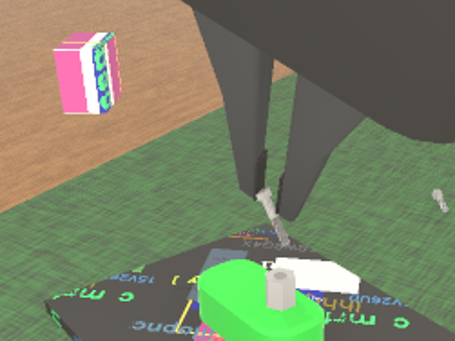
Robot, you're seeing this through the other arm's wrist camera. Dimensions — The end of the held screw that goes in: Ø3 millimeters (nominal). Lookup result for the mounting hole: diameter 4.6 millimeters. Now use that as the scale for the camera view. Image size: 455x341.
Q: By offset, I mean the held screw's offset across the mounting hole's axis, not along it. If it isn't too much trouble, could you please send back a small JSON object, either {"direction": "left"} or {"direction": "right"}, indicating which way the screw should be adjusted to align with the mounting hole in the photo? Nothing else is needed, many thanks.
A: {"direction": "left"}
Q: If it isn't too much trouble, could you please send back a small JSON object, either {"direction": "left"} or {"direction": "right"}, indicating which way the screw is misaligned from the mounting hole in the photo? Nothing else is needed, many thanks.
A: {"direction": "right"}
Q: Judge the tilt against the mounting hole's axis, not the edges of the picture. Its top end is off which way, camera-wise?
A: Away from the camera.
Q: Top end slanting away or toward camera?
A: away
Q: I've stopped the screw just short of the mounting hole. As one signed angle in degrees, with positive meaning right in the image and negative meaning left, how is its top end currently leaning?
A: -24.1°
